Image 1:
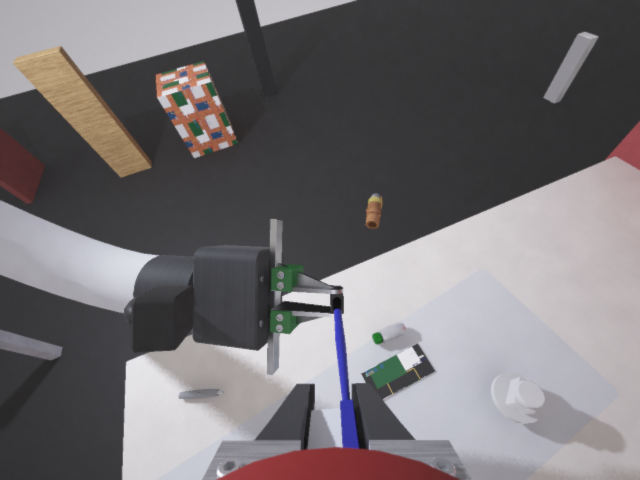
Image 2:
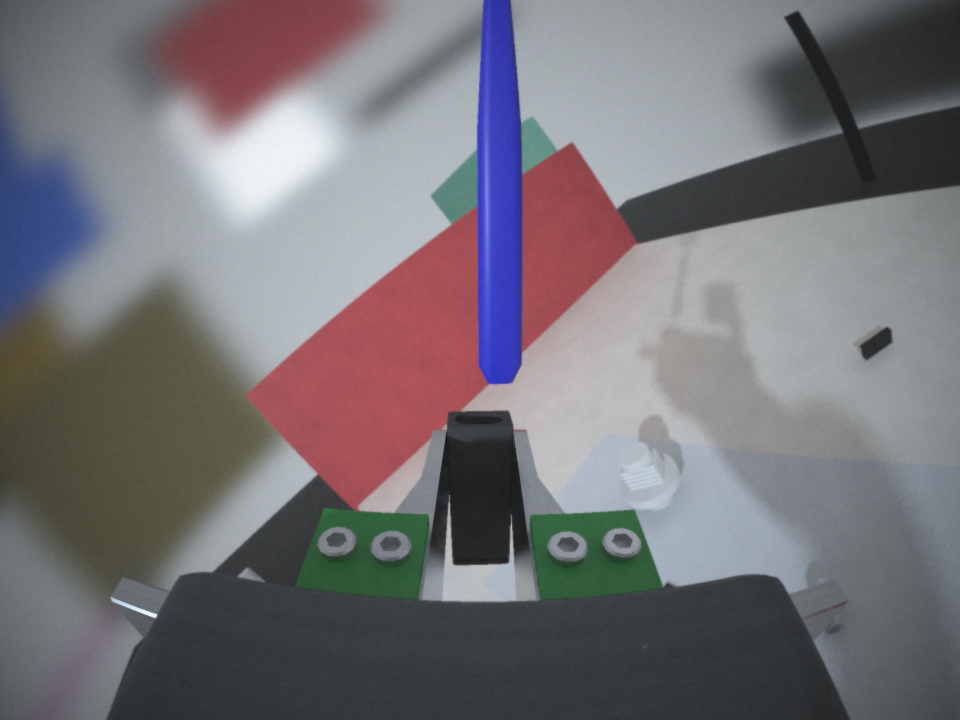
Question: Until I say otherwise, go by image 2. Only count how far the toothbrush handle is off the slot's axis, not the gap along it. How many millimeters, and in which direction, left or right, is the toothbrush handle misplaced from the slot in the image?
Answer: 4.6 mm, right

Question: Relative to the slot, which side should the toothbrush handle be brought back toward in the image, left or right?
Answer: Left

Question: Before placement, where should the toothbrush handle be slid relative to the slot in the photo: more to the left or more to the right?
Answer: It should be slid more to the left.
